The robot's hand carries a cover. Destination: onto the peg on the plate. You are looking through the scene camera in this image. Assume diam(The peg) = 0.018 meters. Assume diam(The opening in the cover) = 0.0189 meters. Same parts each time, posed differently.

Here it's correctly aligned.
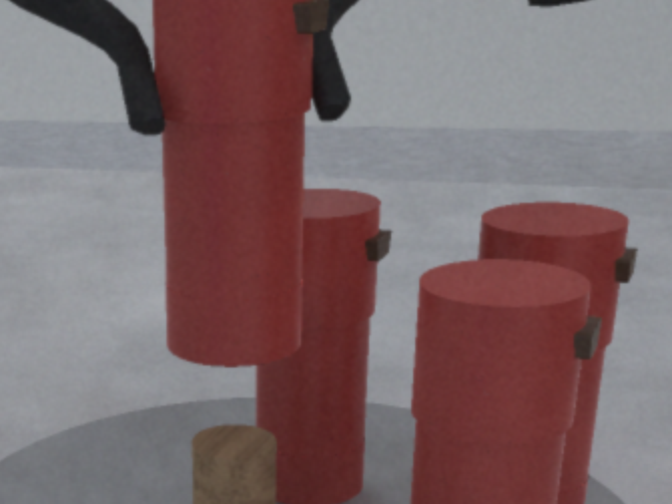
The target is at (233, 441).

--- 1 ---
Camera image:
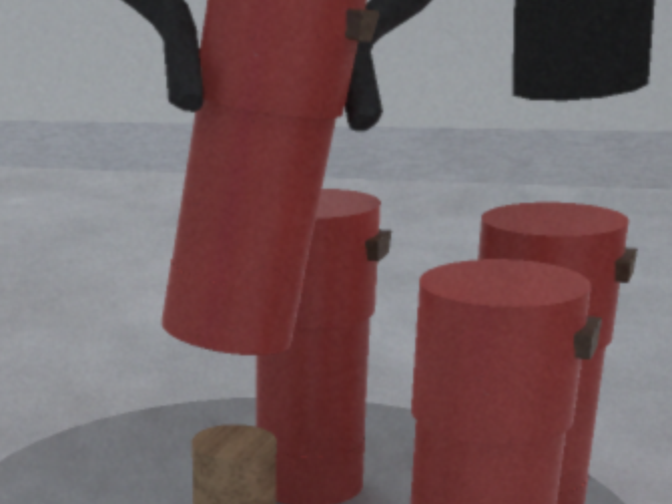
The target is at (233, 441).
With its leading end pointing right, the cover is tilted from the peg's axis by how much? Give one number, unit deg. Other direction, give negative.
-10
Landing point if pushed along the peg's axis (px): (226, 432)

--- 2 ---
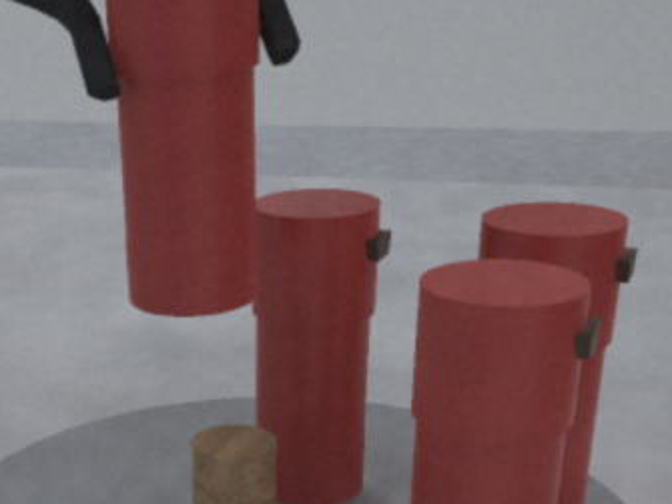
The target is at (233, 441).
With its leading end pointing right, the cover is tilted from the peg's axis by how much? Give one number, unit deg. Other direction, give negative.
1
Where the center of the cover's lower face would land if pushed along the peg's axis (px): (195, 420)

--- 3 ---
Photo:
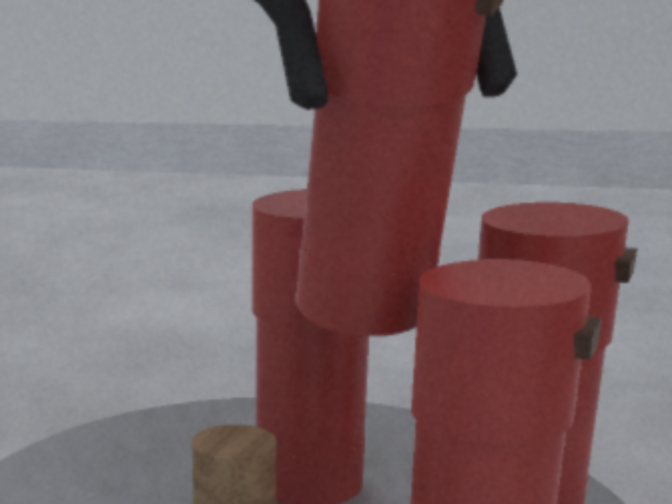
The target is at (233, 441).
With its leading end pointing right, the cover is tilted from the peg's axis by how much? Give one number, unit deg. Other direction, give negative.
-4
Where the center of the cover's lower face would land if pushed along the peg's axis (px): (357, 425)

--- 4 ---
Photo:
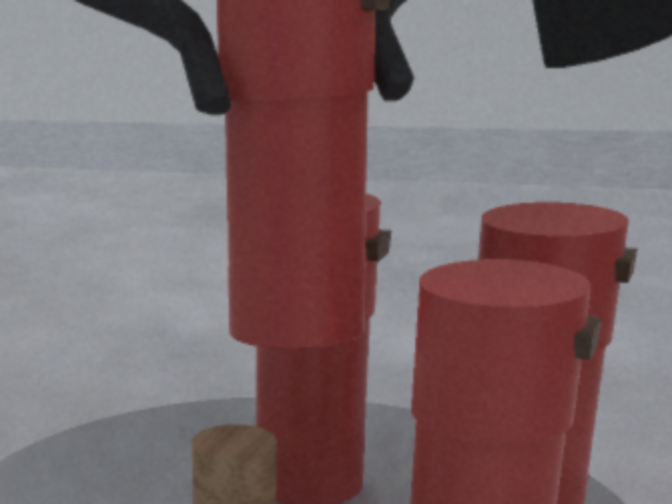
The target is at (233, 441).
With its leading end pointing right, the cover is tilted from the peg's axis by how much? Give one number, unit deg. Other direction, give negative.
1
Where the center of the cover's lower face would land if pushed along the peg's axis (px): (294, 438)
